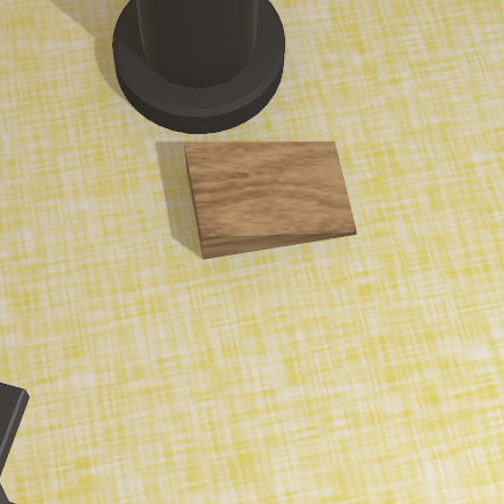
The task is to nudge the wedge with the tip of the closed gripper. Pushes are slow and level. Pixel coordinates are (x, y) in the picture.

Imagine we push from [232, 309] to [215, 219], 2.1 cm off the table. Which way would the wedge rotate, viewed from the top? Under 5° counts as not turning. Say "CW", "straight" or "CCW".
CW
